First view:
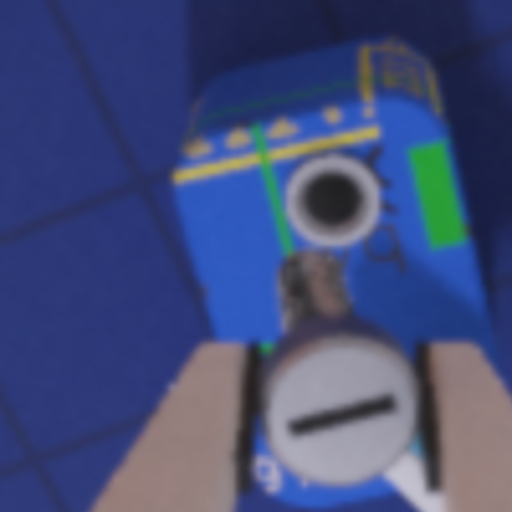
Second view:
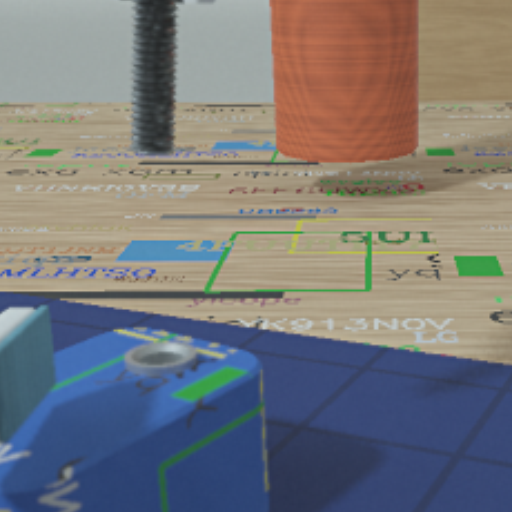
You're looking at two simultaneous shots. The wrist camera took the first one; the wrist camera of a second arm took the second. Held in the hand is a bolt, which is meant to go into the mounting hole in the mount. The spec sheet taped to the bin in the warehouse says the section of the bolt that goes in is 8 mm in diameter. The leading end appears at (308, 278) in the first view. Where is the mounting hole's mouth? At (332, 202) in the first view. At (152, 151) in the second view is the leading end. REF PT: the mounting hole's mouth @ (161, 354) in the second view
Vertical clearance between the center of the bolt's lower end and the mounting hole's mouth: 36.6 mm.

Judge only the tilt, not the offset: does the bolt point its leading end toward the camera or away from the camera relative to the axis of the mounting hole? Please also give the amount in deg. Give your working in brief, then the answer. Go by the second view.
If it were straight, the bolt would be seen about 80° from end-on
It's seen about 77° from end-on
Its tail end leans 80 - 77 = 3° toward the camera, so its leading end points away from the camera
Answer: away, 3 degrees

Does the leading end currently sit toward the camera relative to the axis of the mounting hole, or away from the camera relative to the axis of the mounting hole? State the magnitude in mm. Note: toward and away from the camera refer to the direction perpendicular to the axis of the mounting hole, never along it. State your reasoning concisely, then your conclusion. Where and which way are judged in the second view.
The second view: leading end at (152, 151), mounting hole at (161, 354)
The first view: leading end at (308, 278), mounting hole at (332, 202)
Let g be the gap along the axis, d the offset away from the second view's camera, and s the offset to the right in the second view
s ≈ 1.5 mm
In the second view it looks 35.6 mm out along the axis: 0.93 g + 0.36 d = 35.6
In the first view it looks -2.8 mm across the axis (right is positive): -0.85 d + 0.53 s = -2.8
Solving: g = 36.6 mm, d = 4.2 mm
Answer: away, 4.2 mm
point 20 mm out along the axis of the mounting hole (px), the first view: (332, 254)
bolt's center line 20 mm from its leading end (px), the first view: (323, 340)
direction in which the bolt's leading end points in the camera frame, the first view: [-0.10, -0.32, 0.94]
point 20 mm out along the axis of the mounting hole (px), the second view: (151, 249)
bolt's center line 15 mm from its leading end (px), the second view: (154, 64)
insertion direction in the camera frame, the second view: [0.00, 0.94, 0.35]
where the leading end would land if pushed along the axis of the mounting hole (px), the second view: (168, 345)
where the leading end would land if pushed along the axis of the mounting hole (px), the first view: (312, 178)

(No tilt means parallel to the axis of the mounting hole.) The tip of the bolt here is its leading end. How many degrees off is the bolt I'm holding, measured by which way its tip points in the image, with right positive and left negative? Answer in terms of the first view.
-5°

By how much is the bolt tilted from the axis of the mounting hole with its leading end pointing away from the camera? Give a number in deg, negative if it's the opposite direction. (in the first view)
+4

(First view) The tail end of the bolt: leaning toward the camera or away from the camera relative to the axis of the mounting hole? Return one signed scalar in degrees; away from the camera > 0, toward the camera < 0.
-4
